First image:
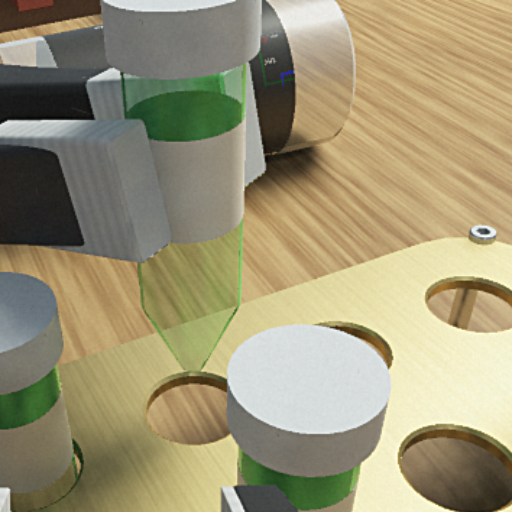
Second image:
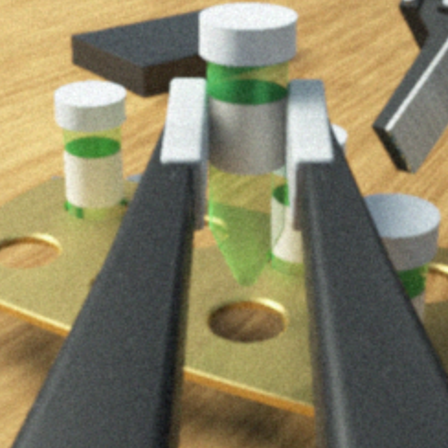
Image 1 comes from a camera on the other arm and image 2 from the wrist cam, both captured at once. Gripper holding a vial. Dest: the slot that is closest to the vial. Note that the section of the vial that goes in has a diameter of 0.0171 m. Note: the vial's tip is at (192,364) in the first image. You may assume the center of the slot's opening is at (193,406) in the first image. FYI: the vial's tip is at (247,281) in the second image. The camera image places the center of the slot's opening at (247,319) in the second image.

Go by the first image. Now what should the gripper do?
It's lined up and straight, so slide it straight in.
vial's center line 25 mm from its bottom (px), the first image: (188,251)
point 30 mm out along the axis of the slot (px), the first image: (190,280)
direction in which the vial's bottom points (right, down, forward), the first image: [0.09, 0.75, 0.65]
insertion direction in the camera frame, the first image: [0.09, 0.75, 0.65]
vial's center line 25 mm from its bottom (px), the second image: (247,187)
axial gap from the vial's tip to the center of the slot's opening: 11 mm
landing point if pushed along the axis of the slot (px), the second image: (247,319)
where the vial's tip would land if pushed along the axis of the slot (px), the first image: (193,406)
